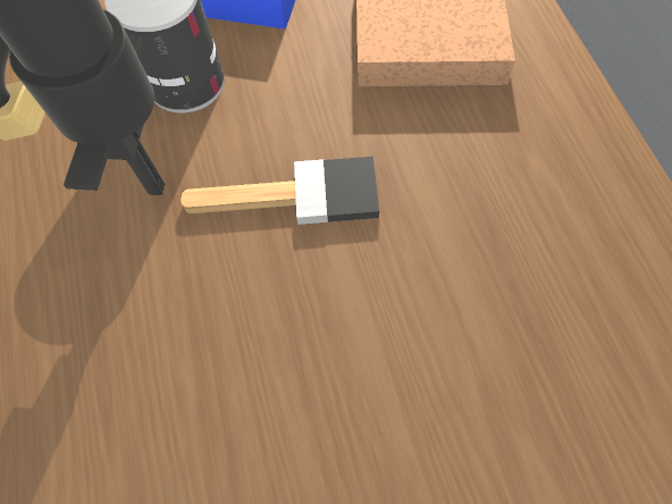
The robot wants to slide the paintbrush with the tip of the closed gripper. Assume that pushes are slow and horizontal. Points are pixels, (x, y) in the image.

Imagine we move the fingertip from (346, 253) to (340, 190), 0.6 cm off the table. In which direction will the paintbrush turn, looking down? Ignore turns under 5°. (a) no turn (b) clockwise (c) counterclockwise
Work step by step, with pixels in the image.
In the image, it goes mostly up.
The center of mass is at (302, 192).
The push's line passes right of the center of mass.
Pushing up, right of the center of mass, turns it counterclockwise.
Answer: c
